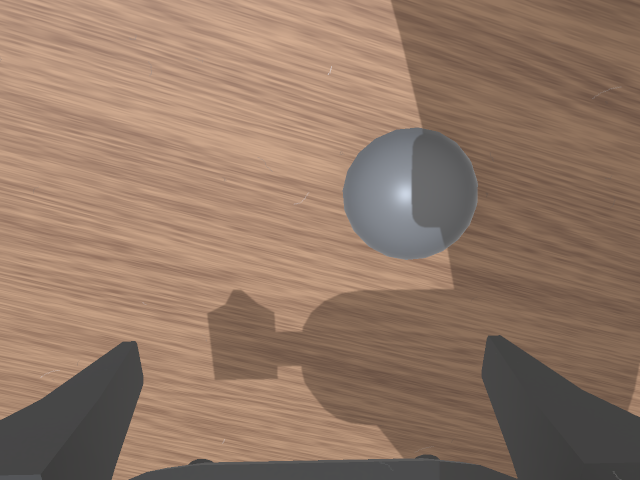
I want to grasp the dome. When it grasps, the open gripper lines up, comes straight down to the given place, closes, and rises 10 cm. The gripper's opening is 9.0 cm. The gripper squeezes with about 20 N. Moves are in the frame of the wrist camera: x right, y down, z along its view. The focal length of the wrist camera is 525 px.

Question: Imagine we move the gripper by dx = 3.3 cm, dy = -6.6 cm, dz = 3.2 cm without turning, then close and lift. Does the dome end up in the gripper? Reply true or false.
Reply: false
